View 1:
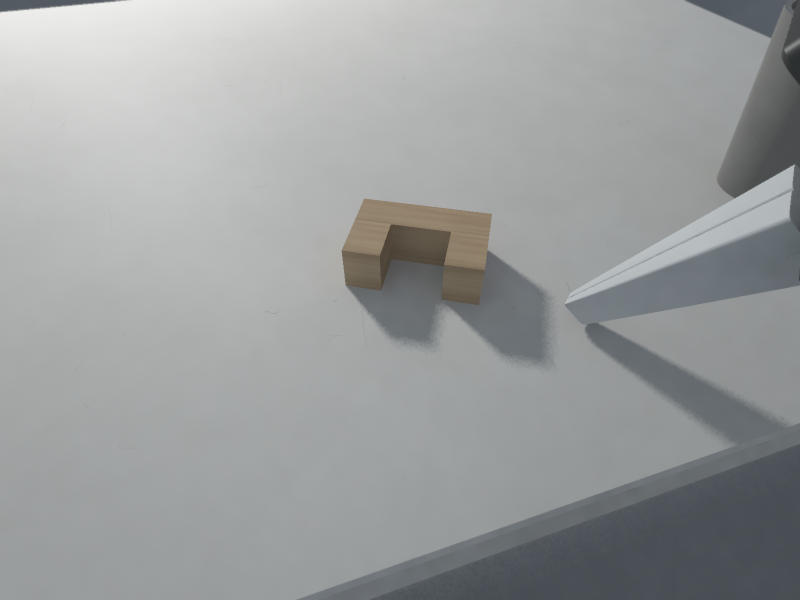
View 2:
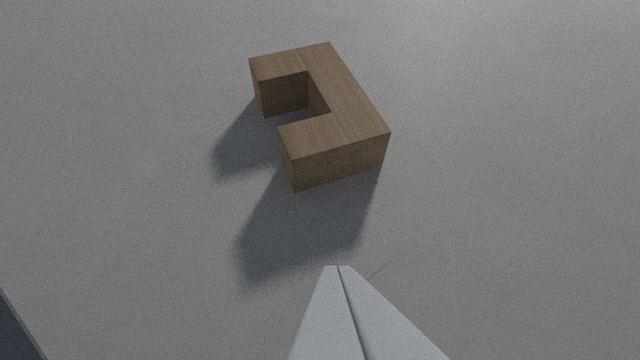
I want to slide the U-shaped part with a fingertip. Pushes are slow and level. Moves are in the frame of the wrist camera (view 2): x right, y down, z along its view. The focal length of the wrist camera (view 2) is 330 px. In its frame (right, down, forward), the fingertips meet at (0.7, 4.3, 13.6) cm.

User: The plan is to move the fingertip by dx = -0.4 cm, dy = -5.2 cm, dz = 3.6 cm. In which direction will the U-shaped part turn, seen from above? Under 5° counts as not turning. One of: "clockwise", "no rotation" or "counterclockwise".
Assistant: no rotation

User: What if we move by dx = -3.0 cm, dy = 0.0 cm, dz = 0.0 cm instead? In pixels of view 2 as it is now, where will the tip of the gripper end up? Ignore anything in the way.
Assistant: (264, 283)

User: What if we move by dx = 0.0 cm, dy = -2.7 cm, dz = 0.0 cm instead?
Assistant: (336, 218)

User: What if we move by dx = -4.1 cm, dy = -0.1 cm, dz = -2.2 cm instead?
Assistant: (220, 300)

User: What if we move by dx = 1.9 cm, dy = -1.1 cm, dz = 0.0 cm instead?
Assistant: (381, 257)
